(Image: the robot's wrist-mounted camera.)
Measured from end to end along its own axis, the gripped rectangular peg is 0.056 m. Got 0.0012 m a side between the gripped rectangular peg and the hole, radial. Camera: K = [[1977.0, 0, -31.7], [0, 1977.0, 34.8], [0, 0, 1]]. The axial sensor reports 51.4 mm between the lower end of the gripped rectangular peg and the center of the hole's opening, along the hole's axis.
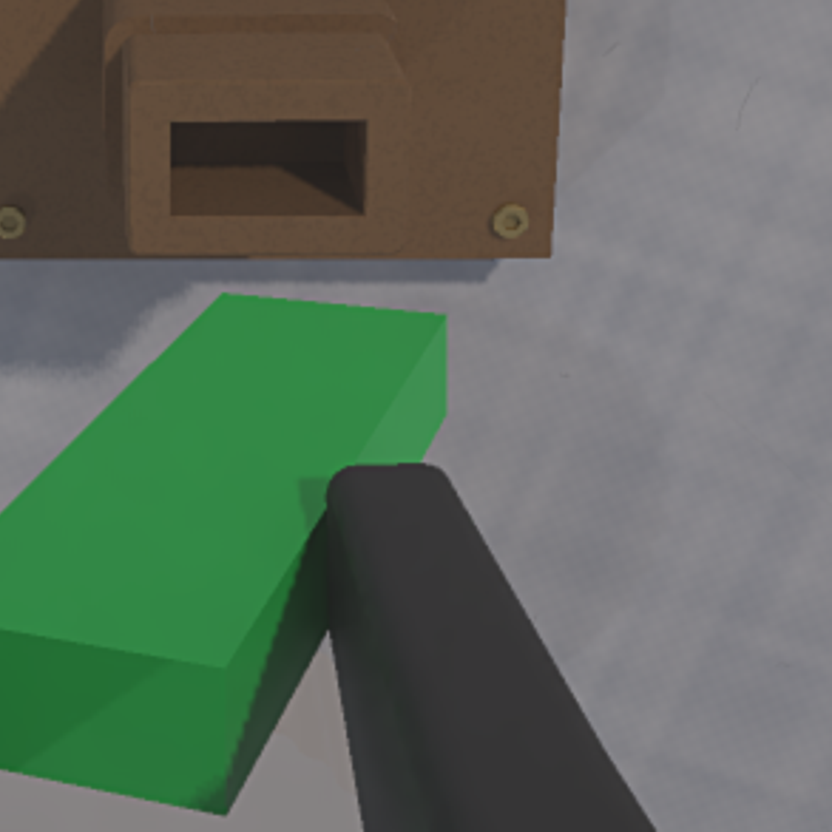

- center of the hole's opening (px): (267, 169)
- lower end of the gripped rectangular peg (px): (332, 352)
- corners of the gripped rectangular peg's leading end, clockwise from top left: (221, 292), (447, 314), (446, 414), (223, 388)
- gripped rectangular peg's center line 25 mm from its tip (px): (238, 476)
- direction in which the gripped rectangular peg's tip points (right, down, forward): [0.41, -0.17, 0.90]
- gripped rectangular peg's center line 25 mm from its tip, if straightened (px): (380, 522)
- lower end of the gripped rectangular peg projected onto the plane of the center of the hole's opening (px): (270, 132)
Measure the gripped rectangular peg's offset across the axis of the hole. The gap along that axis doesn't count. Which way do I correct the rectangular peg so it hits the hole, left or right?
left
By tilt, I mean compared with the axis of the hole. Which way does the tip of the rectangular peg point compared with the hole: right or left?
Right
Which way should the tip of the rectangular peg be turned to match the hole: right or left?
Left
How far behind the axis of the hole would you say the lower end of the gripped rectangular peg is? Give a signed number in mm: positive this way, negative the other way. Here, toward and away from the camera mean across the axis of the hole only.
-3.7
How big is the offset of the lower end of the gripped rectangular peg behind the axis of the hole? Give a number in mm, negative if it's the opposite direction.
-3.7
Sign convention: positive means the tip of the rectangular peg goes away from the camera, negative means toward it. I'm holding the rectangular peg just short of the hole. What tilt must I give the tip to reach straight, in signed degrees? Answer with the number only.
-10.9
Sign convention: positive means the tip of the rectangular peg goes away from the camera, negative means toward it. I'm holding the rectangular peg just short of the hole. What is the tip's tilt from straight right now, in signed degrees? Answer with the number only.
10.9
